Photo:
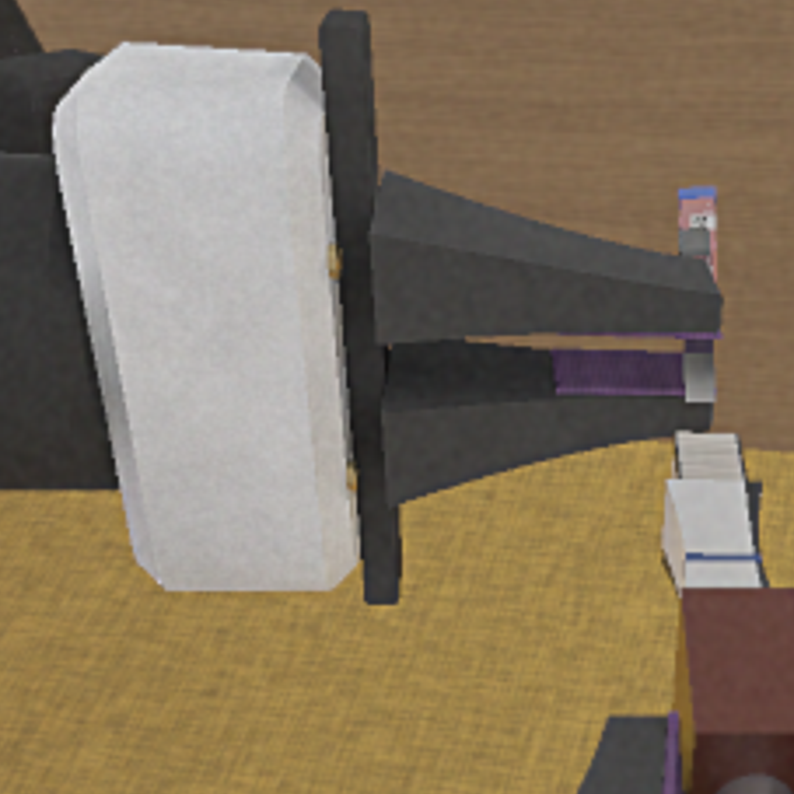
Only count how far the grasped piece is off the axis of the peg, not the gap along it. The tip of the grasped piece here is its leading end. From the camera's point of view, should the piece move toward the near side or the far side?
Toward the near side.
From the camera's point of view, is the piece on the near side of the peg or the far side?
The far side.
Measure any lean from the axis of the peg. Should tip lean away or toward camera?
away
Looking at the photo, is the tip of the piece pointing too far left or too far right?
It's pointing too far left.
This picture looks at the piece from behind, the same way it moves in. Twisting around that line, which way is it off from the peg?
Clockwise.
